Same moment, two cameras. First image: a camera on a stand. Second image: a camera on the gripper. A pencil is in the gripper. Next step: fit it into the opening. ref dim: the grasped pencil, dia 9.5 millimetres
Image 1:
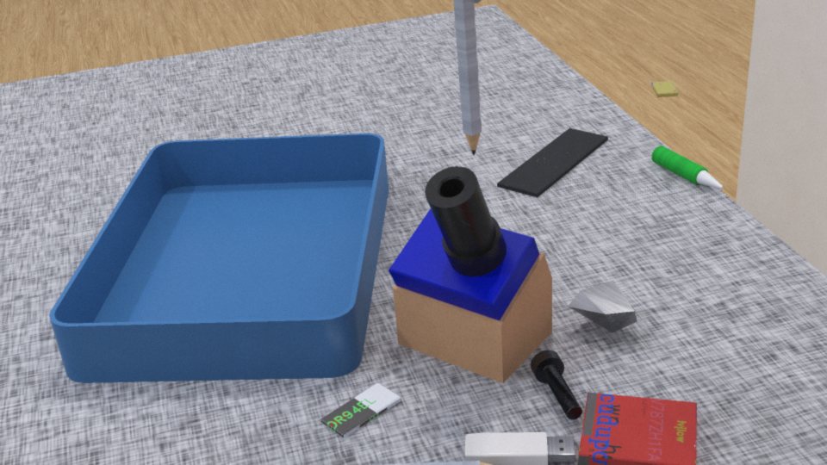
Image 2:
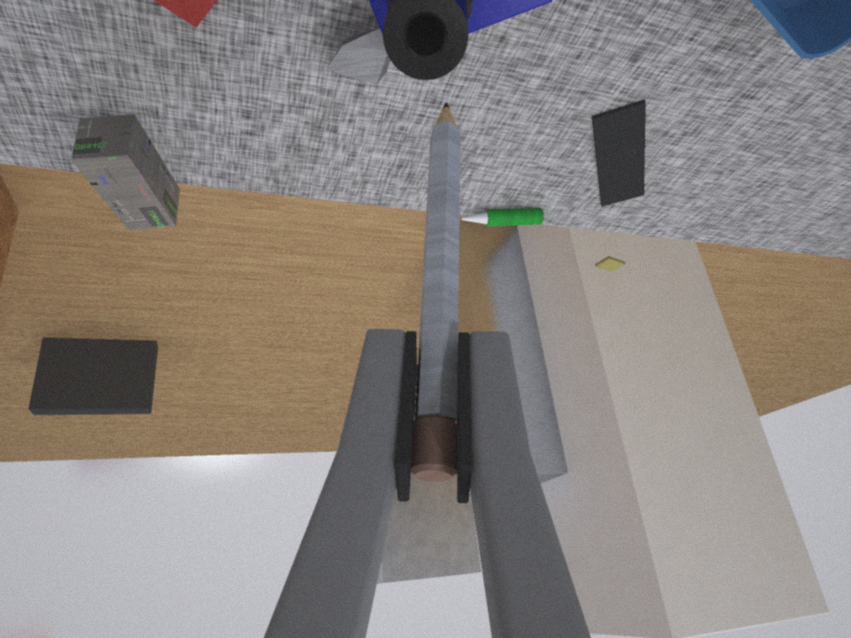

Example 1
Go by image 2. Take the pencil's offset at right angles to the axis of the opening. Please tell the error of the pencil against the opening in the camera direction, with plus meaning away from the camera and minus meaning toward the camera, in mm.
+18.9 mm
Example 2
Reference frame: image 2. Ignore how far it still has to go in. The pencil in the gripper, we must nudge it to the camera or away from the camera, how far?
To the camera, 18.9 mm.
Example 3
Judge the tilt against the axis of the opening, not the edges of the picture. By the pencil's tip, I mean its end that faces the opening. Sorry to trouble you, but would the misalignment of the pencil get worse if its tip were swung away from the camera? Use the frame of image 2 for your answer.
No
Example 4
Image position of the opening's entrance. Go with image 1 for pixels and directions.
[451, 186]
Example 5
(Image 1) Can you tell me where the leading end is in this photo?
[473, 154]
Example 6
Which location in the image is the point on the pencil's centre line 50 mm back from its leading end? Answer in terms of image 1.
[467, 60]
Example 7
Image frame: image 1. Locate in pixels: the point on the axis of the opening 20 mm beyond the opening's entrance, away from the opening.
[438, 156]
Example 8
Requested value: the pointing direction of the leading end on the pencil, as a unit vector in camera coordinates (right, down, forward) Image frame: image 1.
[0.09, 0.75, 0.66]
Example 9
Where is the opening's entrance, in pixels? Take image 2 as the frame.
[425, 36]
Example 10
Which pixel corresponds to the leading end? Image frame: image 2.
[446, 103]
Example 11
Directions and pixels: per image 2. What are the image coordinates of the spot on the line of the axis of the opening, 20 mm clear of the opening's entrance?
[422, 61]
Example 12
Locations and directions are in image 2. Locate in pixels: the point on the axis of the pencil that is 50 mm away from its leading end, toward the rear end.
[442, 225]
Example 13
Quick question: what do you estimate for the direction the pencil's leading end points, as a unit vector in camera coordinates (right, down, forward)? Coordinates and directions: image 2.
[0.04, -0.84, 0.54]
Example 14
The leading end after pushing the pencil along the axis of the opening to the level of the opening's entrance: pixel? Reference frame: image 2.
[446, 103]
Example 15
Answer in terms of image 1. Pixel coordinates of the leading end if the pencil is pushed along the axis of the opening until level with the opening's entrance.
[474, 154]
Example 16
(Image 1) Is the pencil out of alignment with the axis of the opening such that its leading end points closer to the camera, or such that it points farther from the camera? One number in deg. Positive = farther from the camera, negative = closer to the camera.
-6
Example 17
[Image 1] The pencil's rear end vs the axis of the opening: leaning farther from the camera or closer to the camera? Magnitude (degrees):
farther, 6°
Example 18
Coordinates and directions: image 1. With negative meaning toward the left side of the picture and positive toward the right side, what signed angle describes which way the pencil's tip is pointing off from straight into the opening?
-13°
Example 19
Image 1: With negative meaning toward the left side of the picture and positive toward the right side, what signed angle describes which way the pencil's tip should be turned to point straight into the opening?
+13°
